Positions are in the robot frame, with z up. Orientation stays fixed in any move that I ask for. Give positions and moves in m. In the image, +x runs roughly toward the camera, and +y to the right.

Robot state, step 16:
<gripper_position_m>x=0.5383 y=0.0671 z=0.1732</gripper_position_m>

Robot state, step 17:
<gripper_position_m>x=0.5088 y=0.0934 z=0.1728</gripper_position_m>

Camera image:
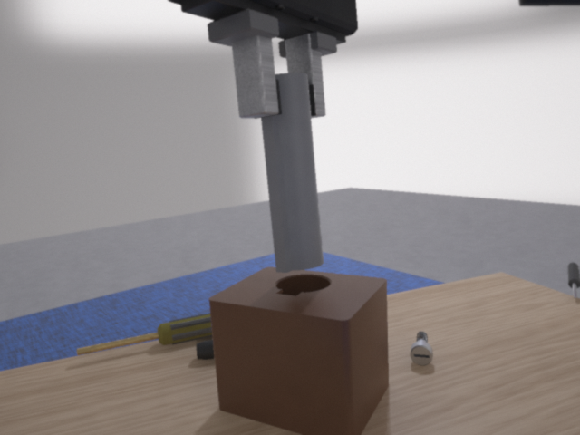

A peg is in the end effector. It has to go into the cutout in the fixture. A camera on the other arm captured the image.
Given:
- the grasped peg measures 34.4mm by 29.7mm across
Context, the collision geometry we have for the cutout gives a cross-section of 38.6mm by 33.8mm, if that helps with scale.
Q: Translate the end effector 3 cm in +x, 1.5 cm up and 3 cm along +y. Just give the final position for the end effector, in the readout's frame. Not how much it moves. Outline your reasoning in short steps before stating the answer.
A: Now at x=0.5088 y=0.0934 z=0.1728
Move by x=0.0300 y=0.0300 z=0.0150
x: 0.5088 + 0.0300 = 0.5388
y: 0.0934 + 0.0300 = 0.1234
z: 0.1728 + 0.0150 = 0.1878
=> x=0.5388 y=0.1234 z=0.1878
